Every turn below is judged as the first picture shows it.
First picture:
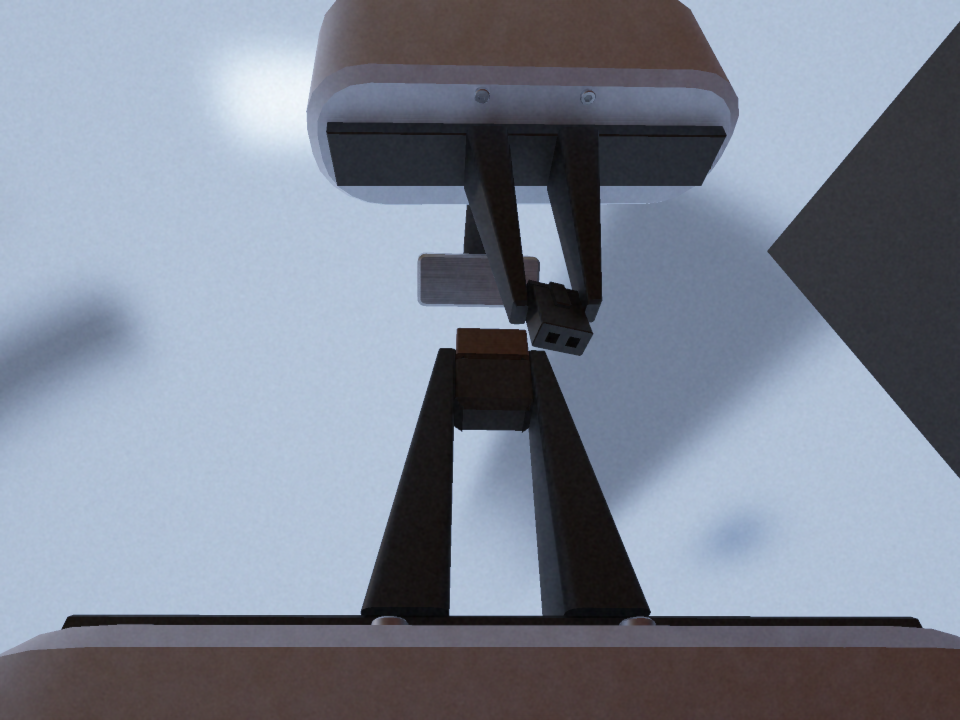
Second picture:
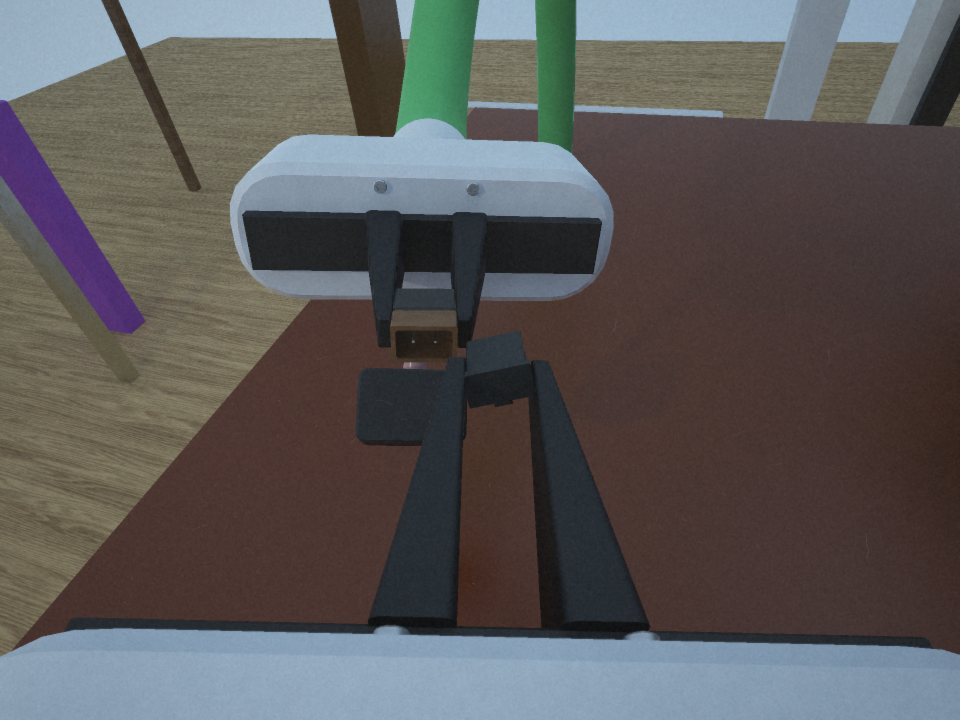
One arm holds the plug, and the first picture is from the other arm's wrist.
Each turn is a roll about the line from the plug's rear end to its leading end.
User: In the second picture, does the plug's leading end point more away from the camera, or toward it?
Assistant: away
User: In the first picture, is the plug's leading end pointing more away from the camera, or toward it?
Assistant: toward
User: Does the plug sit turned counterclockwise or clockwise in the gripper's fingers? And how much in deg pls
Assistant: 15.6 degrees clockwise
